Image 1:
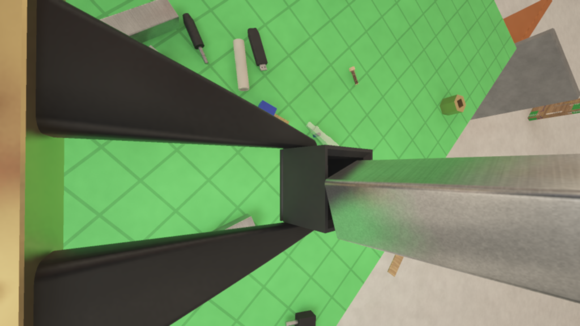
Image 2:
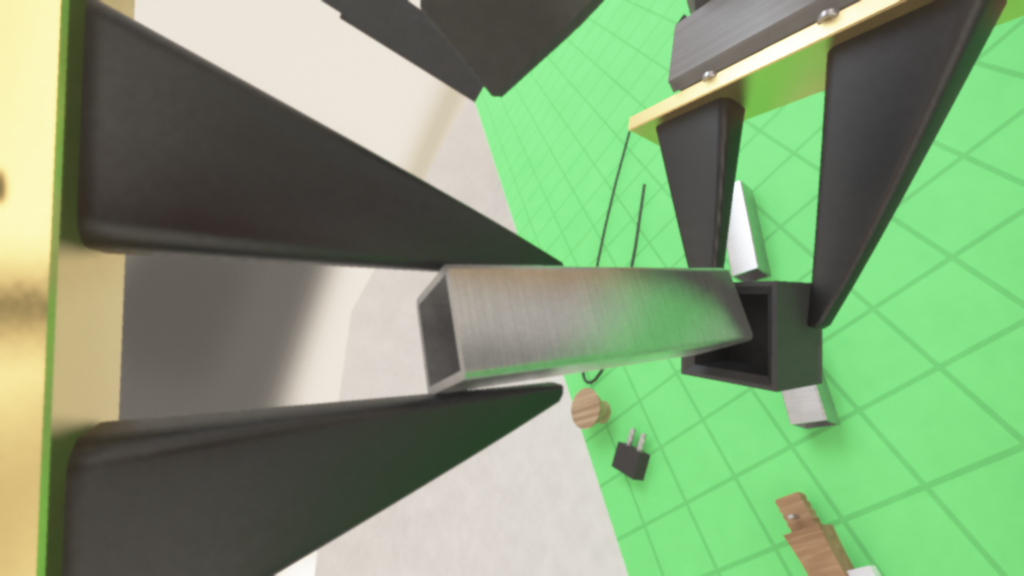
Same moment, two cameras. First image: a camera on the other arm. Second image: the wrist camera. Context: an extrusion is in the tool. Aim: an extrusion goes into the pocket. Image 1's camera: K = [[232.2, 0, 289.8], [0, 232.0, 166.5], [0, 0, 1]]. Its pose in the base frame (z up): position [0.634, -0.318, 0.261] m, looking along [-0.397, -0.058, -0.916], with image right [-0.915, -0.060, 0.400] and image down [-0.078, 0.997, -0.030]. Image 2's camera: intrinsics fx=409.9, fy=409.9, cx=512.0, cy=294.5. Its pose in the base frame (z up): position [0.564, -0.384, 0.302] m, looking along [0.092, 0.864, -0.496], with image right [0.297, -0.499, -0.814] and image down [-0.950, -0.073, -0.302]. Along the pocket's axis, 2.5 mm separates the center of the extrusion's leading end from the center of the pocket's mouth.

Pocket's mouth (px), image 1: (351, 186)
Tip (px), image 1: (348, 197)
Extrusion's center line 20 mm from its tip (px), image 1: (414, 204)
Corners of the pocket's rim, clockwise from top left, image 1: (331, 155), (368, 157), (368, 213), (331, 221)
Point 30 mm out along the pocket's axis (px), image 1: (453, 193)
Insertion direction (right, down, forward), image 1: [-0.65, 0.01, 0.76]
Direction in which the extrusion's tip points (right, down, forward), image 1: [-0.68, 0.01, 0.74]
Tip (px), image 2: (707, 313)
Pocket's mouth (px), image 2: (724, 332)
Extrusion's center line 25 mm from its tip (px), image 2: (645, 318)
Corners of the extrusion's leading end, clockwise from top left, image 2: (669, 292), (727, 266), (754, 339), (689, 356)
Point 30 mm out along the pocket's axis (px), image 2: (648, 335)
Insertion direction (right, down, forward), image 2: [0.87, 0.02, 0.50]
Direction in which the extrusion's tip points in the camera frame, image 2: [0.86, -0.02, 0.50]
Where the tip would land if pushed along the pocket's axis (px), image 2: (713, 313)
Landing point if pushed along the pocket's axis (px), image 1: (342, 197)

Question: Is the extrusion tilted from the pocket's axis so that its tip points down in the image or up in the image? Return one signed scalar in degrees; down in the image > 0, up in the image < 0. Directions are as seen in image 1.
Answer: 0

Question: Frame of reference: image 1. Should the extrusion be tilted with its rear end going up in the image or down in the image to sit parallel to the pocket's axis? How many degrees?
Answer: 0°

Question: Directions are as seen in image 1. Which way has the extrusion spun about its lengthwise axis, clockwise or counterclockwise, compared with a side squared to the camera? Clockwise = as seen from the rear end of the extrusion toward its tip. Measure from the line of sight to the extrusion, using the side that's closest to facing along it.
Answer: Counterclockwise

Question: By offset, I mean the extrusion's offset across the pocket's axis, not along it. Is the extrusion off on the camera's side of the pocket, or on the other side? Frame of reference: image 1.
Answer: the camera's side

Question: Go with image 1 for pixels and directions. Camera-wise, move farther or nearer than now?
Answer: Farther

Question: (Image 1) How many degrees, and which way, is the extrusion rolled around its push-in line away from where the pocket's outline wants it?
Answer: 20° counterclockwise.

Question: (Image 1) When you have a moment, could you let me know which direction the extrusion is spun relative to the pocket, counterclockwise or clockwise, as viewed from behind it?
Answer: Counterclockwise

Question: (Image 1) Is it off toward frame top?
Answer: No

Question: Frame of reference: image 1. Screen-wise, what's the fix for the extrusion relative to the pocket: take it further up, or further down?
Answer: Take it further up on the screen.

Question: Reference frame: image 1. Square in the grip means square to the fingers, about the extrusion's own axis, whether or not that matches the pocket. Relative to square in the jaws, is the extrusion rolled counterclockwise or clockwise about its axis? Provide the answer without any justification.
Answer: Counterclockwise

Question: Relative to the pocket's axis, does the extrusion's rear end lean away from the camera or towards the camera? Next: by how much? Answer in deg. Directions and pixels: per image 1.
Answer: 2° away

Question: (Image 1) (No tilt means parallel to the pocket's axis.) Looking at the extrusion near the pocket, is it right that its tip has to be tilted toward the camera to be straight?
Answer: No

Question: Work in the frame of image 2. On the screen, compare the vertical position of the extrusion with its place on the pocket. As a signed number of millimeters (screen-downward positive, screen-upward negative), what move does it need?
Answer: +5.3 mm

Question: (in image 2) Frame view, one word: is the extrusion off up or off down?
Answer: up
